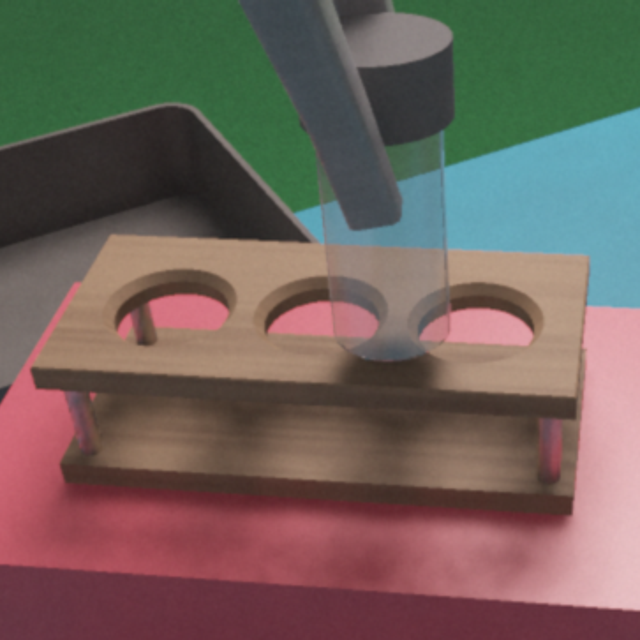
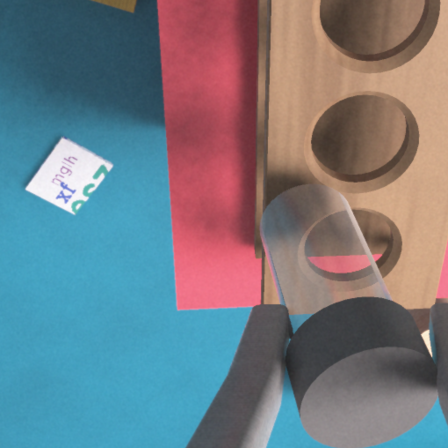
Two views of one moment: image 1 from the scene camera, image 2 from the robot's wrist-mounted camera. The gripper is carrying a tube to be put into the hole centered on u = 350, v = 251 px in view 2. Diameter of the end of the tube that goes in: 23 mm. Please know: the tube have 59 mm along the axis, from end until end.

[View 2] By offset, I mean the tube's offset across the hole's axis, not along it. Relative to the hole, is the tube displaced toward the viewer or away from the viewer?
Toward the viewer
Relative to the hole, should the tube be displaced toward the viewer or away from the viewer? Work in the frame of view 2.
Away from the viewer
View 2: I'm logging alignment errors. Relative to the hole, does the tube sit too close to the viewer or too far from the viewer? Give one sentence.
It sits too close to the viewer.
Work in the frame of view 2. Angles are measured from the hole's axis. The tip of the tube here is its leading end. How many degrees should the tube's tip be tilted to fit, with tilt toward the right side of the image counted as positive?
5°
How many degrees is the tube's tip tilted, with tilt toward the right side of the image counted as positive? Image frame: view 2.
-5°
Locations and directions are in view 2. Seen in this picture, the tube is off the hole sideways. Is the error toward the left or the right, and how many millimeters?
Toward the left, 9.4 mm
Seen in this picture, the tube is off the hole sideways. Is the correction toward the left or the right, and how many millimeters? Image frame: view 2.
Toward the right, 9.4 mm
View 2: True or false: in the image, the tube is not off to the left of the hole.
False
